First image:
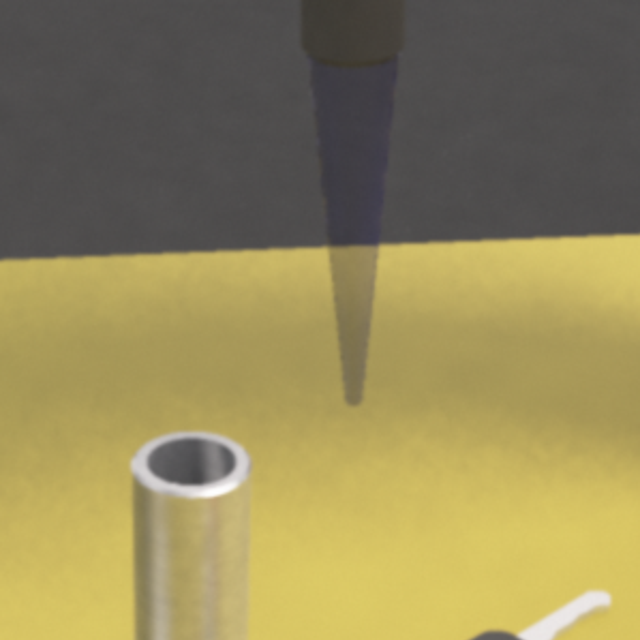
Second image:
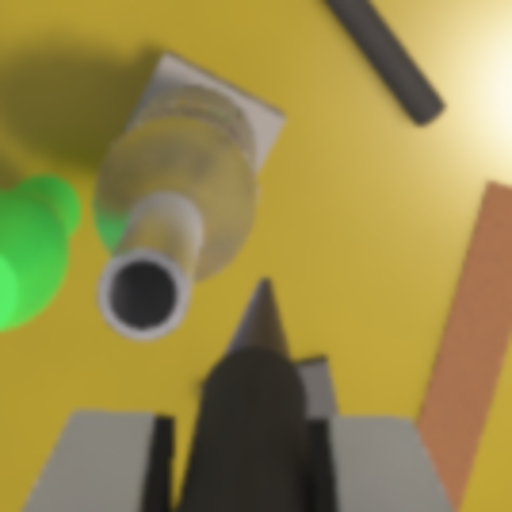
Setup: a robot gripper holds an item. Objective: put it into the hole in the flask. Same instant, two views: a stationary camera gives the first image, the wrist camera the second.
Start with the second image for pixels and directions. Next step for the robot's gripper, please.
Swing the item's tail end 2.2° right, pivoting on its tip. Shift the item 19 mm left and 7 mm away from the camera. Then slide it straight in.
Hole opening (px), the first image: (191, 461)
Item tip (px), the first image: (353, 401)
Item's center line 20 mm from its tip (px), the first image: (353, 255)
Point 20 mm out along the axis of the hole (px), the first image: (191, 318)
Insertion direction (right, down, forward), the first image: [-0.02, 0.90, 0.45]
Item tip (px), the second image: (265, 283)
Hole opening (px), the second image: (142, 295)
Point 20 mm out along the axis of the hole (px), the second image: (129, 335)
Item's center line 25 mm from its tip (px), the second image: (260, 336)
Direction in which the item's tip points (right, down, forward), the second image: [0.04, -0.02, 1.00]
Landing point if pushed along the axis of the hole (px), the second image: (264, 269)
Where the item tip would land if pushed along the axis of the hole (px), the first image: (351, 456)
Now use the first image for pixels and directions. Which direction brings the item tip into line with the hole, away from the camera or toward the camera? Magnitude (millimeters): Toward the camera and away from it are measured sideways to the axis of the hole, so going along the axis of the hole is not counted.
Toward, 2 mm
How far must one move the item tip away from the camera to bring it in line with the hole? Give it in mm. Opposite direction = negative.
-2
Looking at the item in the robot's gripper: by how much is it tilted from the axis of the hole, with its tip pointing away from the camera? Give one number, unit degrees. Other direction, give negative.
-0.1
